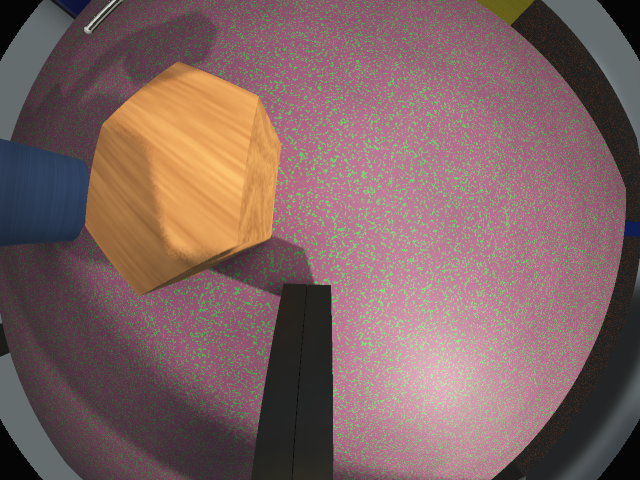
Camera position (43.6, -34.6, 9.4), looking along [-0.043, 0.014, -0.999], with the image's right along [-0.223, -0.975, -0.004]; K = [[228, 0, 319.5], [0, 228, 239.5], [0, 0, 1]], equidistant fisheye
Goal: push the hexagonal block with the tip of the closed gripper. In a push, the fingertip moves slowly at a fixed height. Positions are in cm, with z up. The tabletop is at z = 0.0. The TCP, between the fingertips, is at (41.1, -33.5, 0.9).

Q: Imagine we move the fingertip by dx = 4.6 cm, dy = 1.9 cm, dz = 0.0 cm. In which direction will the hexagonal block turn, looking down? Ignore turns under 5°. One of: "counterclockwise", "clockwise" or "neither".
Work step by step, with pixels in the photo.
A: The push goes from (307, 297) to (234, 192).
In the photo, it goes mostly up.
The center of mass is at (178, 178). Projected to the push's height, it's at (192, 183).
The push's line passes right of the center of mass.
Pushing up, right of the center of mass, turns it counterclockwise.
Answer: counterclockwise
